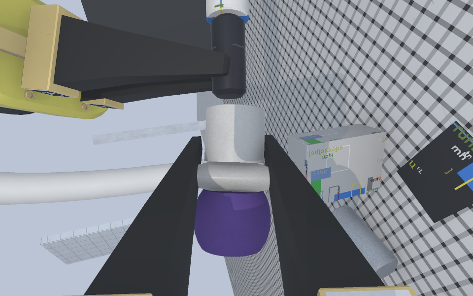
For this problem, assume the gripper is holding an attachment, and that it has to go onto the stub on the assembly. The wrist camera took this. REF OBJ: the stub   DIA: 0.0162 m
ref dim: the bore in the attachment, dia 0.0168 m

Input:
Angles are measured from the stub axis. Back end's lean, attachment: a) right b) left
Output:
b

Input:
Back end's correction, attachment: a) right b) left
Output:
a

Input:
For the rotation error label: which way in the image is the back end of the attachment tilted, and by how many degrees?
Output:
Left, 3.2°

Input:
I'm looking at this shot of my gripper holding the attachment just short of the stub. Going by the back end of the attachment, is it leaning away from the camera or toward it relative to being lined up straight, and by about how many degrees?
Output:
Toward the camera, 2.9°

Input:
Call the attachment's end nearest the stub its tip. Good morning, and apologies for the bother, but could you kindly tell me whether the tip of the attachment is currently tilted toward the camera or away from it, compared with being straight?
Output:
Away

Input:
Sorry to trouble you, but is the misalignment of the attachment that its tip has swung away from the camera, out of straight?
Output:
Yes

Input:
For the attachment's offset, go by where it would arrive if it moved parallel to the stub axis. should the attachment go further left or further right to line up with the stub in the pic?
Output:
further left

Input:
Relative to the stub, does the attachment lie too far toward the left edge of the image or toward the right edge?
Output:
It lies too far toward the right edge.

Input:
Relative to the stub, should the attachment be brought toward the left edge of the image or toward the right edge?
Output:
It should be brought toward the left edge.
